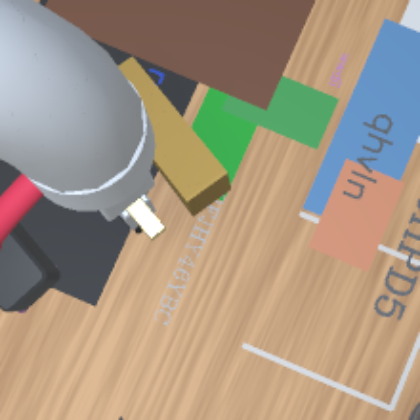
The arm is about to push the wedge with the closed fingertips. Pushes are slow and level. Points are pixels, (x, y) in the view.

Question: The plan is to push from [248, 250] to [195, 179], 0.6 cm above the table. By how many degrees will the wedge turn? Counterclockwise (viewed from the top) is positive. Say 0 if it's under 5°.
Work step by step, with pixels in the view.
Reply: In the view, it goes mostly up.
The center of mass is at [174, 149]. Projected to the push's height, it's at [176, 153].
The push's line passes through the center of mass.
Pushing up, through the center of mass, slides it with almost no turn.
Answer: 0
